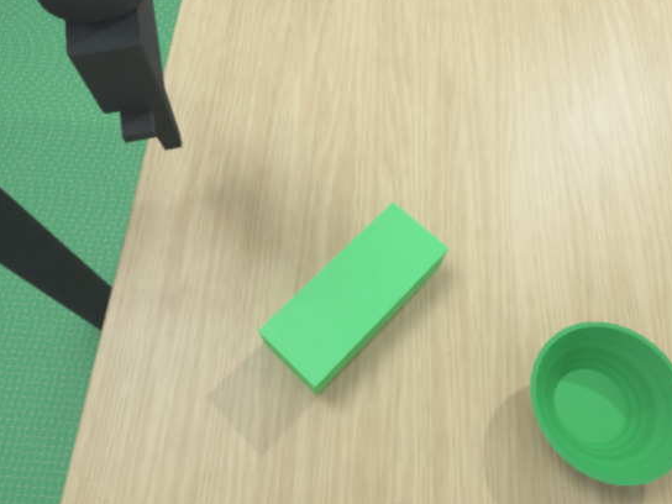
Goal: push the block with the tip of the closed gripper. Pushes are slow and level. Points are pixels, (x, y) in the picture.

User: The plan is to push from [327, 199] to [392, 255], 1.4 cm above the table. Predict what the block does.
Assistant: It slides, and turns clockwise by about 20° (seen from above).
